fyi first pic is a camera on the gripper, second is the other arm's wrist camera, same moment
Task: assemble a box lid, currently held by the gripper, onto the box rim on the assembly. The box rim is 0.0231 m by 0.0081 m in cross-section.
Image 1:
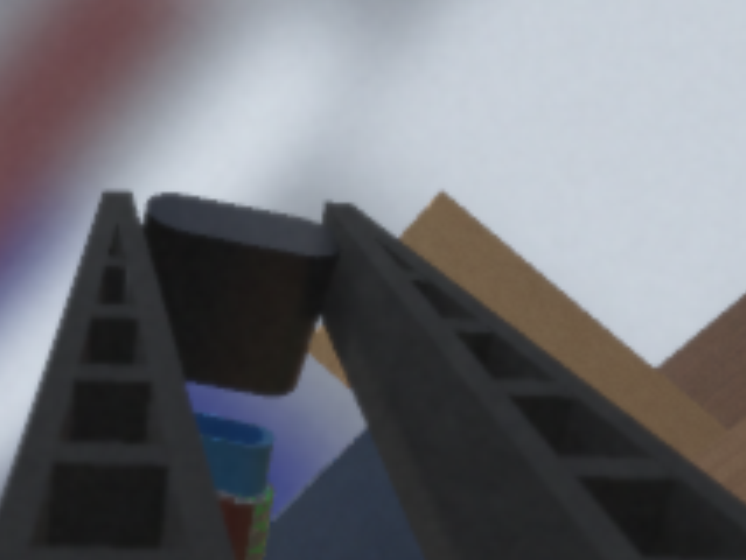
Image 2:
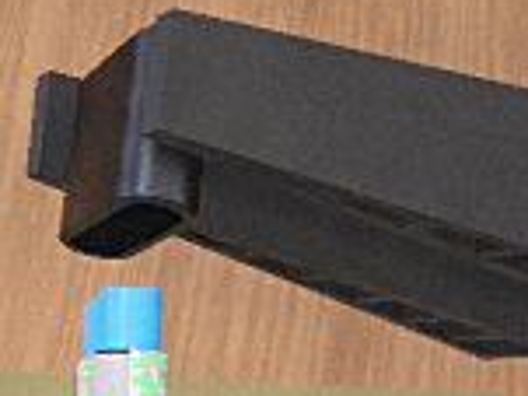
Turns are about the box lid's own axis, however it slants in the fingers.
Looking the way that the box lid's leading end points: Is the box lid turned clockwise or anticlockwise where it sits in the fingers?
Clockwise
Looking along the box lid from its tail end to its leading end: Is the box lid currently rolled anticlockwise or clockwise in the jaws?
Clockwise
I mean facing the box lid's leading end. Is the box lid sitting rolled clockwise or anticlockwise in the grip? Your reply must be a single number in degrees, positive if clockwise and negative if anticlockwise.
-5
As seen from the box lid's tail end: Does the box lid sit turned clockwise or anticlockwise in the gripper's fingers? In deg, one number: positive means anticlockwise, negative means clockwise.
-5
